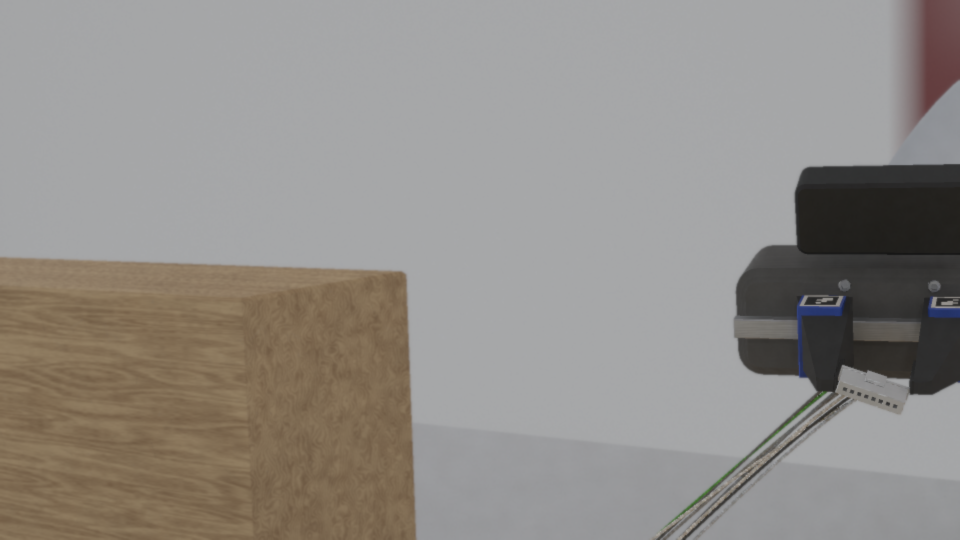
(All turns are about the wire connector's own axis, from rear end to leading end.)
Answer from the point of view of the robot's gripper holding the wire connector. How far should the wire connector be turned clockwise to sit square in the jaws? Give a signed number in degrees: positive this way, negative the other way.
18.6

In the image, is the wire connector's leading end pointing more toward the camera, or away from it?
Toward

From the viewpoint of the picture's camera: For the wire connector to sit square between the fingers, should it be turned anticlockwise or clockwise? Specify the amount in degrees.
18.6° anticlockwise

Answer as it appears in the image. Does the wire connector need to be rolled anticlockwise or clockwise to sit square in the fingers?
Anticlockwise

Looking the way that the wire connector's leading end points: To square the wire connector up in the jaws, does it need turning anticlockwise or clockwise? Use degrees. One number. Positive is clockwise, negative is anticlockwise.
18.6
